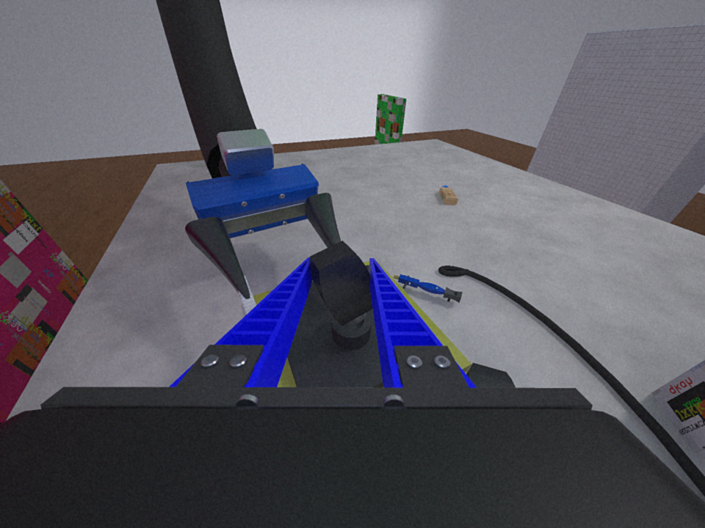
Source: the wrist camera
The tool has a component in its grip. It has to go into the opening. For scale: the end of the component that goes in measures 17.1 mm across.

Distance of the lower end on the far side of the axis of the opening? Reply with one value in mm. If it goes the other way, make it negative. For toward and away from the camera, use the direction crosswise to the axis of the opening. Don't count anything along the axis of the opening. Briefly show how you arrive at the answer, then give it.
Lower end at (354, 315), opening at (351, 320)
Gap along the axis ≈ 15.5 mm
Pushed straight in, it lands at (354, 328)
Its miss has a component of 8.3 px nearer to the camera
Scale that way ≈ 1.07 px/mm
Offset = 8.3 / 1.07 = 7.8 mm
=> -7.8
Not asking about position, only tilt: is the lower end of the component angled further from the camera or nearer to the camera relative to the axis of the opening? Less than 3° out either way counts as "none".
none
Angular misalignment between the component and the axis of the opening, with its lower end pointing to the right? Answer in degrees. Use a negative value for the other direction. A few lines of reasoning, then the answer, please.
Lower end at (354, 315)
50 mm back along its center line: (333, 259)
If it were straight, that would be at (355, 258)
The difference has a component of 22.2 px to the left
At about 1.71 px/mm, that's 22.2 / 1.71 = 13.0 mm
Its top leans asin(13.0 / 50) = 15° that way, so its lower end points to the right
=> 15
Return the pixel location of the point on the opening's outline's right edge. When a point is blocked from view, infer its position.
(364, 320)
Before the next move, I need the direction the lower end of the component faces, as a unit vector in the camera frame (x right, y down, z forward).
[0.24, 0.77, 0.59]
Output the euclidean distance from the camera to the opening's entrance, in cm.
19.9 cm
